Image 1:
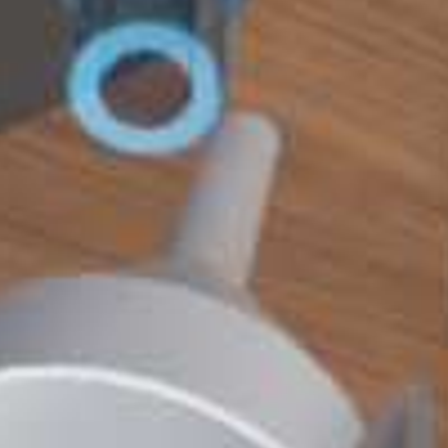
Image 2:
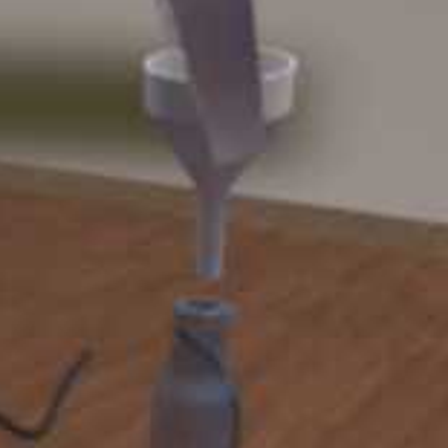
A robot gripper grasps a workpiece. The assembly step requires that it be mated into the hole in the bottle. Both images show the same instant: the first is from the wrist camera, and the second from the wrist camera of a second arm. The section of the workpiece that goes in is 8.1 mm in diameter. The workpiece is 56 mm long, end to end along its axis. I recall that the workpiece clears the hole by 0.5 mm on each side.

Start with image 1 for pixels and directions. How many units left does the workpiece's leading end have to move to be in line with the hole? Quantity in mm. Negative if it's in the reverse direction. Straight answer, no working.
+9.6

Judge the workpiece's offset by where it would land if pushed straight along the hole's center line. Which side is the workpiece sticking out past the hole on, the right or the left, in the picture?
right

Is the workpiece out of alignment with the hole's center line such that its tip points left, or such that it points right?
right

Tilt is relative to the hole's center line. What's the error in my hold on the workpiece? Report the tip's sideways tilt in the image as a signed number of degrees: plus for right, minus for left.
11°

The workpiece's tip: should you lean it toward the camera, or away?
toward

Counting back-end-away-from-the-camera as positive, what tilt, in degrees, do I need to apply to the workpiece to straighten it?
3 degrees

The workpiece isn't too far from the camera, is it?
Yes, it is.

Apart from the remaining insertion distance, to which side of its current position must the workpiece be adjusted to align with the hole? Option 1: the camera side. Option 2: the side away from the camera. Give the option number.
1
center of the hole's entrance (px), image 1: (145, 90)
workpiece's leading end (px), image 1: (244, 140)
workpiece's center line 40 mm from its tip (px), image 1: (155, 420)
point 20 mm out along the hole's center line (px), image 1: (136, 220)
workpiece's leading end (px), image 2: (208, 274)
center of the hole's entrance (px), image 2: (202, 305)
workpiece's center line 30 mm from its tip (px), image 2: (214, 167)
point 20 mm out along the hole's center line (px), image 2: (209, 231)
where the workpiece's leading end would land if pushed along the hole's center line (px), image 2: (206, 295)
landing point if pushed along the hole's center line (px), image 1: (244, 103)

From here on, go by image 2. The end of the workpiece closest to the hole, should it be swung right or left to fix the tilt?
It should be swung left.

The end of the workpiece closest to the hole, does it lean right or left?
It leans right.

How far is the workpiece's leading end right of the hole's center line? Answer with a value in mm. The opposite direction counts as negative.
+0.9

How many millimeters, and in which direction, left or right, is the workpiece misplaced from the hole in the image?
0.9 mm, right
